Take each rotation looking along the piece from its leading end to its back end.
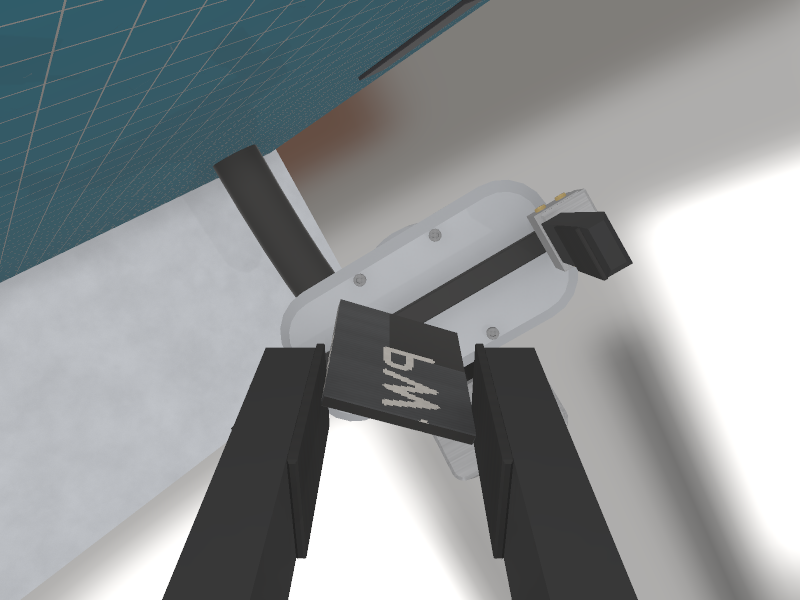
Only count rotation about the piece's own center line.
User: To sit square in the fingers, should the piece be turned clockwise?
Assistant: yes
